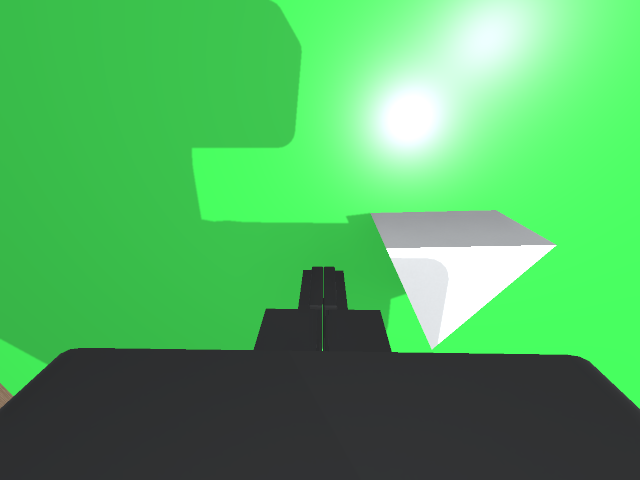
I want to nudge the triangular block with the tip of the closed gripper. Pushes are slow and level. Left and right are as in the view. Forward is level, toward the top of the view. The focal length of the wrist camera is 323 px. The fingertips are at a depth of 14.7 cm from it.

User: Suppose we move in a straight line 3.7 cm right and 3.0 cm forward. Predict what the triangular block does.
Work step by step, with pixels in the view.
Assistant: The push goes from (323, 287) to (411, 225).
In the view, it goes mostly right.
The center of mass is at (437, 259). Projected to the push's height, it's at (434, 255).
The push's line passes above the center of mass.
Pushing right, above the center of mass, turns it clockwise.
Answer: It slides, and turns clockwise by about 40° (seen from above).

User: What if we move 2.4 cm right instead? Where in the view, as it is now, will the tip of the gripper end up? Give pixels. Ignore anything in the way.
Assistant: (376, 288)

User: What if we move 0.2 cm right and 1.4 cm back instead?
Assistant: (327, 313)

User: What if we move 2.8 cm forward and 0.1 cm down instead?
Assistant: (323, 228)

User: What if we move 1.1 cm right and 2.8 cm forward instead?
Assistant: (349, 229)

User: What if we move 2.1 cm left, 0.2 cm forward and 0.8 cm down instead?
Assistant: (278, 274)

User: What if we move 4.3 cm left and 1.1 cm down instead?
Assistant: (235, 275)
